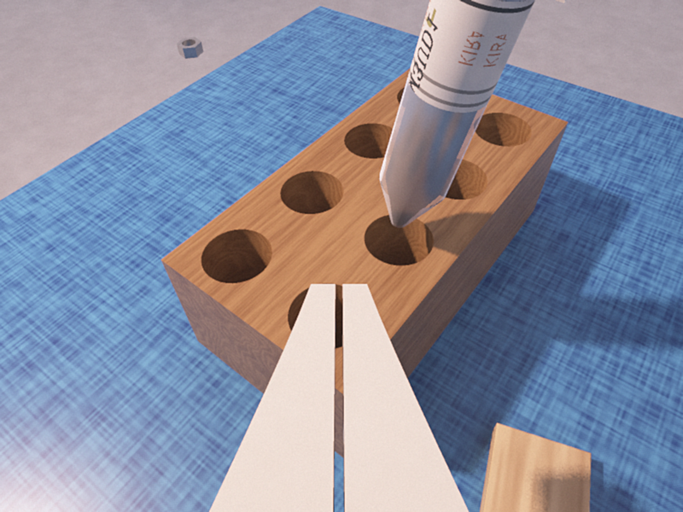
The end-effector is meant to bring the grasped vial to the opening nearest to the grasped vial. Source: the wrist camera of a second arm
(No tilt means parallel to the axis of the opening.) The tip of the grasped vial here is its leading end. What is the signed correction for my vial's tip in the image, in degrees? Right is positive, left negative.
10°

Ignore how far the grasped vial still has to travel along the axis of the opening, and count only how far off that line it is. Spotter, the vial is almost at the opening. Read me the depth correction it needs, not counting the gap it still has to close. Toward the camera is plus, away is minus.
+3 mm

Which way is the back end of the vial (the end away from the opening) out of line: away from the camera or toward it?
Toward it

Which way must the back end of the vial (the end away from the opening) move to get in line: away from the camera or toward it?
Away from the camera

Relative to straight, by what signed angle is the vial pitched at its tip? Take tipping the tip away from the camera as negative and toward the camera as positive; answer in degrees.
-2°

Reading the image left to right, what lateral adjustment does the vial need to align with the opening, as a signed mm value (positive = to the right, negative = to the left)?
+1 mm
